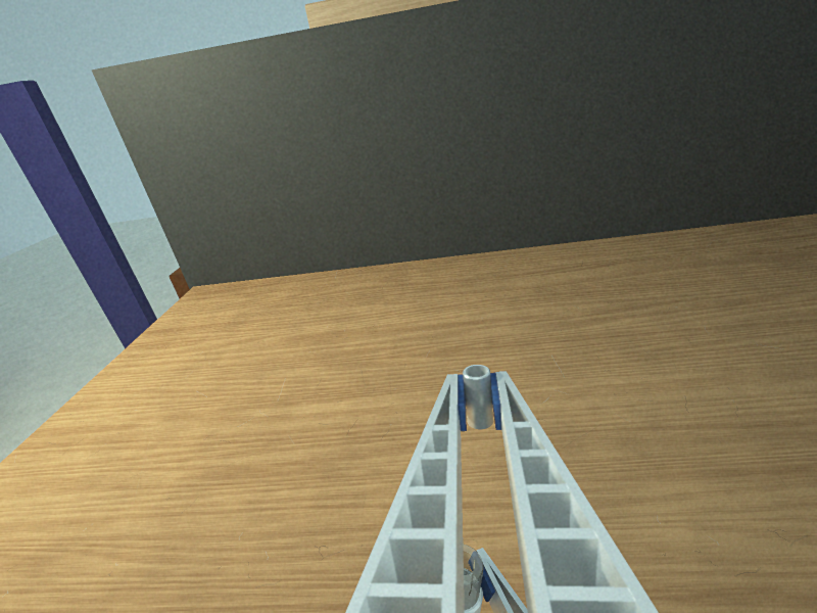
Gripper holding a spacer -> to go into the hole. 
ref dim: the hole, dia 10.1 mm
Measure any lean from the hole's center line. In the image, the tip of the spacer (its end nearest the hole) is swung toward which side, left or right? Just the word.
right
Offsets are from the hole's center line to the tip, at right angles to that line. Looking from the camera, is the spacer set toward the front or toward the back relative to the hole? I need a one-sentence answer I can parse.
It is set toward the front.
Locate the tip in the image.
(480, 421)
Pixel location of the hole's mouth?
(461, 562)
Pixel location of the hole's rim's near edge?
(460, 574)
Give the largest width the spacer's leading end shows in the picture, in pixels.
26 px
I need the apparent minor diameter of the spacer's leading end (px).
16 px
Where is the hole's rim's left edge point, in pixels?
(448, 559)
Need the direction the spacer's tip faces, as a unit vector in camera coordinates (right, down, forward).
[0.13, 0.92, 0.38]
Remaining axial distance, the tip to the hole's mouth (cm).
6.85 cm
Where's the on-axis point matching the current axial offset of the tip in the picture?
(481, 416)
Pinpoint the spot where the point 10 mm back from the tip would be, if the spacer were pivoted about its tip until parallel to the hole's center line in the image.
(483, 394)
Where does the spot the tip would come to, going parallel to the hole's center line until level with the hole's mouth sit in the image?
(460, 568)
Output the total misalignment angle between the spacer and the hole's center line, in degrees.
9.8 degrees
